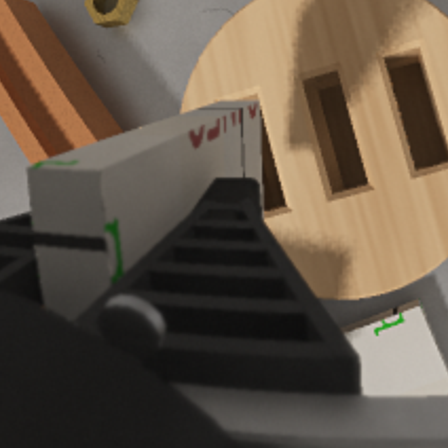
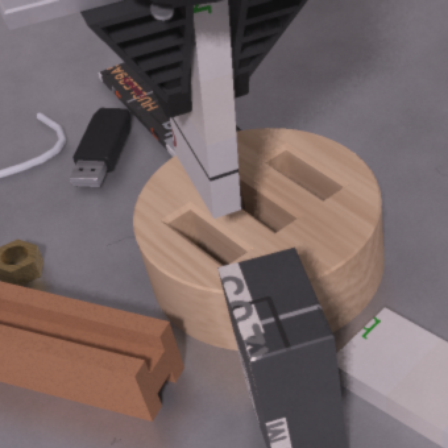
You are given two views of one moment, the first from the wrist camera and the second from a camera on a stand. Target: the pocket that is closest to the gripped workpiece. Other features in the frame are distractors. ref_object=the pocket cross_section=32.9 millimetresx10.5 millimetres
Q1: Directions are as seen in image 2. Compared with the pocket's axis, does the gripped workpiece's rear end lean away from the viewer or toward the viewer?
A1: toward
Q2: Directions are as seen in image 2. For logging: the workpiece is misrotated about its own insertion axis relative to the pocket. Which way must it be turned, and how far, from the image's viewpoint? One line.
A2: counterclockwise 16 degrees
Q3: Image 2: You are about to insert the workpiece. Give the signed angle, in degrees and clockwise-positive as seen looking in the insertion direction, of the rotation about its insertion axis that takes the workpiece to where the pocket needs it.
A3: -16°
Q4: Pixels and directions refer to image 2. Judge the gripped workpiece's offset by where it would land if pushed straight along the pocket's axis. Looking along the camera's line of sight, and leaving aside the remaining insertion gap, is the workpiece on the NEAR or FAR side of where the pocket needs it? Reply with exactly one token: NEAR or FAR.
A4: NEAR
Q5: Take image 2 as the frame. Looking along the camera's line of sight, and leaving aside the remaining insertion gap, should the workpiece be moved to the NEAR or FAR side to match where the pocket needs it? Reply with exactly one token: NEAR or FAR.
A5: FAR
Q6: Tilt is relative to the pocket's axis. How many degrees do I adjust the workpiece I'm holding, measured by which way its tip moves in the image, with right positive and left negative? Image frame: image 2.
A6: 5°
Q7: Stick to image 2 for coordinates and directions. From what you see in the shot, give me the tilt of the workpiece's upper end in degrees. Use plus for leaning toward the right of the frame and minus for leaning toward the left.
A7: 5°
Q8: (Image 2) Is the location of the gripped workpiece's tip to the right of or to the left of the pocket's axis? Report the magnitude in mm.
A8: right, 4.8 mm
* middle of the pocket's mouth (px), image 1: (252, 154)
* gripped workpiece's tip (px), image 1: (242, 167)
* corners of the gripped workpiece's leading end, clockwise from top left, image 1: (220, 100), (260, 100), (264, 232), (226, 231)
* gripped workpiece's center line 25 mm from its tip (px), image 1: (213, 191)
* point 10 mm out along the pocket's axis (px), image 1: (242, 154)
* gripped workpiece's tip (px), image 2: (207, 181)
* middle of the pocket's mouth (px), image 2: (206, 233)
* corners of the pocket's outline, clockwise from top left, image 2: (166, 220), (189, 205), (246, 248), (223, 263)
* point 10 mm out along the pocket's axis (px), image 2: (200, 212)
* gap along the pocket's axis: 24.4 mm
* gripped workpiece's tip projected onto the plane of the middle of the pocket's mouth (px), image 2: (220, 234)
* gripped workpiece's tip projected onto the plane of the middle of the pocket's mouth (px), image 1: (266, 165)
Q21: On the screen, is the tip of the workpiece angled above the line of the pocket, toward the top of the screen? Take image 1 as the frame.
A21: Yes
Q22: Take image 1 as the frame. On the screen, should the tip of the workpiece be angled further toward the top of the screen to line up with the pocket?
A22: No
